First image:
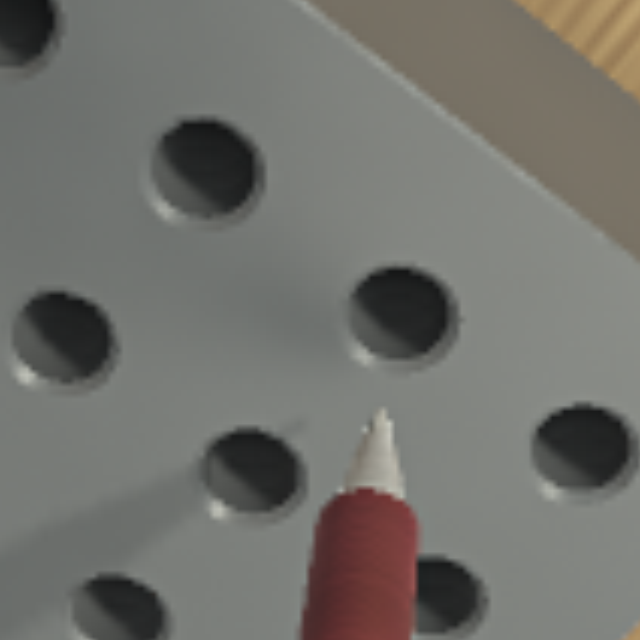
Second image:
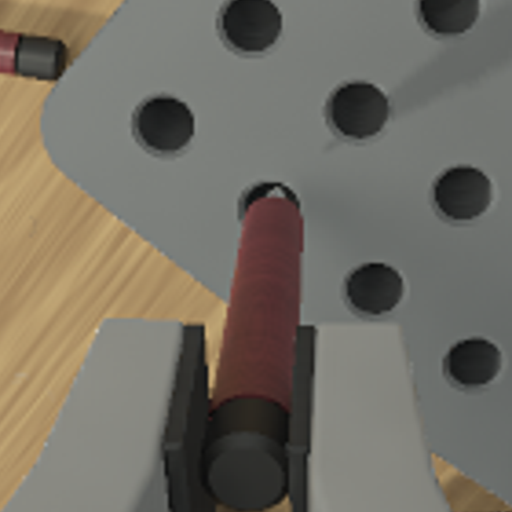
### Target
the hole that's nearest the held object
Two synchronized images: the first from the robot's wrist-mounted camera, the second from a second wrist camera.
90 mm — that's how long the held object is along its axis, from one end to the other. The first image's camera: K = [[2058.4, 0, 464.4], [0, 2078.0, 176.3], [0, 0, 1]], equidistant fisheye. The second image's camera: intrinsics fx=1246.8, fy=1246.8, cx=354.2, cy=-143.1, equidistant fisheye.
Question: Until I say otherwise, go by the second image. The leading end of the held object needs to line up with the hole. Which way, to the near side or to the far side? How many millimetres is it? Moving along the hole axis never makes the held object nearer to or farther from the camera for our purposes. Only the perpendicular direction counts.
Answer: far side, 6.1 mm
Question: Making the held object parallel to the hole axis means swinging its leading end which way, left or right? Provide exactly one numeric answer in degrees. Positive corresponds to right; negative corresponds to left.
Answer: 1
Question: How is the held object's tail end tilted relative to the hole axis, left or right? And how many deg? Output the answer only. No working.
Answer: right, 1 deg
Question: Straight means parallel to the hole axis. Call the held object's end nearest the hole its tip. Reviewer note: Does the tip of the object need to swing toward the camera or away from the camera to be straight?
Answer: The tip needs to swing 2° toward the camera.
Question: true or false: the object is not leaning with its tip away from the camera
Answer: false
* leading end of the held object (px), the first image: [380, 412]
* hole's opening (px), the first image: [397, 319]
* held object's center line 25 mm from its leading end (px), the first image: [361, 588]
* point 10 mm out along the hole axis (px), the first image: [394, 376]
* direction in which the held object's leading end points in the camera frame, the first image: [0.03, -0.45, 0.89]
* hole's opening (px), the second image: [271, 211]
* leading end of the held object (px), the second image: [277, 189]
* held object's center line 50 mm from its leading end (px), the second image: [264, 310]
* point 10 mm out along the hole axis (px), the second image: [267, 233]
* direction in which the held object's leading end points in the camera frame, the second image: [-0.03, -0.03, 1.00]
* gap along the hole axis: 6.2 mm
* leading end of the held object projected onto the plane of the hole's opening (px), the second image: [279, 176]
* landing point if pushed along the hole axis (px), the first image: [383, 377]
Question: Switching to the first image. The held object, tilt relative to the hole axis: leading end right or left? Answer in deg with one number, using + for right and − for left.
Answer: 1
